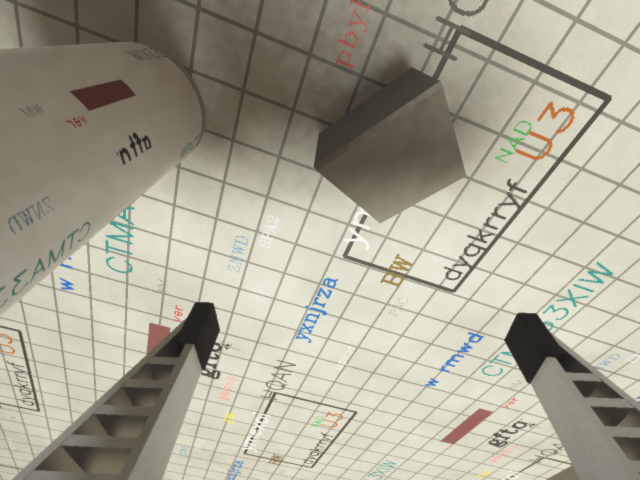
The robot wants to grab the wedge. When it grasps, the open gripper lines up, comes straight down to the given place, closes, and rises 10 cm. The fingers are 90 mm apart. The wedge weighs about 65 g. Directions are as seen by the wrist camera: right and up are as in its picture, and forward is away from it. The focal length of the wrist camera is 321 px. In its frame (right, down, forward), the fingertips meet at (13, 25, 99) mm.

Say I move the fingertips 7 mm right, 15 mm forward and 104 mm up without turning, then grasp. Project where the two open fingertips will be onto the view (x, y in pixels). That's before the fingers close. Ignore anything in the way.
(250, 17) and (504, 19)

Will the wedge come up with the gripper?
No.
